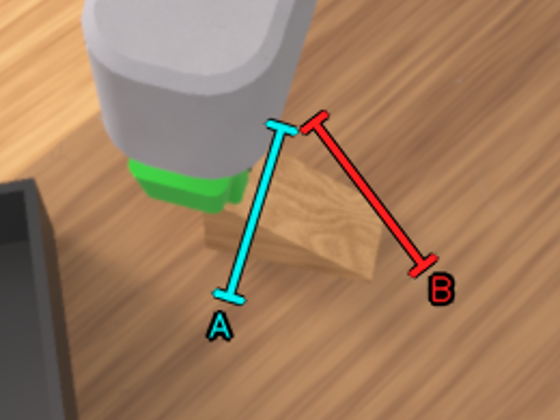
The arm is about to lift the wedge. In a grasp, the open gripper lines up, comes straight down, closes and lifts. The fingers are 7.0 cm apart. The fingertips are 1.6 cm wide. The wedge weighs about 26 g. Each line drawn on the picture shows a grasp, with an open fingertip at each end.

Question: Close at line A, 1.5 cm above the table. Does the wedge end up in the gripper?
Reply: Yes.
